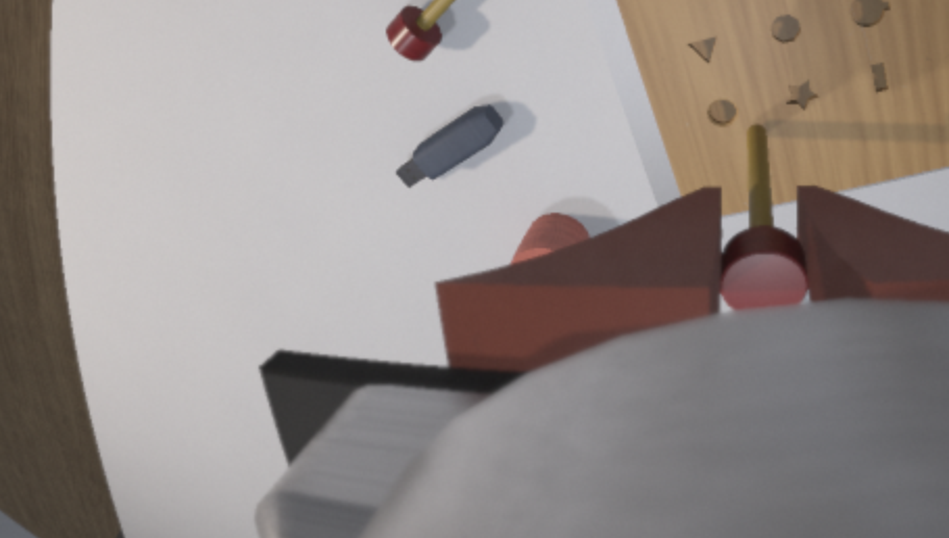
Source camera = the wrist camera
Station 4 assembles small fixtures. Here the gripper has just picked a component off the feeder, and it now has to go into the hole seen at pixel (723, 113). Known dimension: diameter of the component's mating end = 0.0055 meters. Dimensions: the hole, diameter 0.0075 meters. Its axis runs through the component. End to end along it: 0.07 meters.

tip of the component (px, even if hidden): [756, 132]
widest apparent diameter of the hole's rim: 27 px
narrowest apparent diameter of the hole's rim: 24 px
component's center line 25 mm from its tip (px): [759, 176]
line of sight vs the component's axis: 26°
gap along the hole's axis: 2.3 mm
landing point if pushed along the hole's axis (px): [756, 128]

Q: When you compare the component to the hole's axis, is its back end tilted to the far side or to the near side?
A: near side

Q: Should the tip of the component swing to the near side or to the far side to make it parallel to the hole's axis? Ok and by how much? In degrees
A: 2° to the near side

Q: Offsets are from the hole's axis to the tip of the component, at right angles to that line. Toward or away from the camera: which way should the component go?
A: Toward the camera

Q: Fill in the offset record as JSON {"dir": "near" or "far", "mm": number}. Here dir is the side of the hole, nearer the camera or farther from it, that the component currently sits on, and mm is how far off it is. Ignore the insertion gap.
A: {"dir": "far", "mm": 5.1}

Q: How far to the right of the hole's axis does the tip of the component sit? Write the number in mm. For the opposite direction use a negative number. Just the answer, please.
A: 9.2

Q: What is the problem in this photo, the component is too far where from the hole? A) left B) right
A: B
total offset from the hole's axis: 10.5 mm
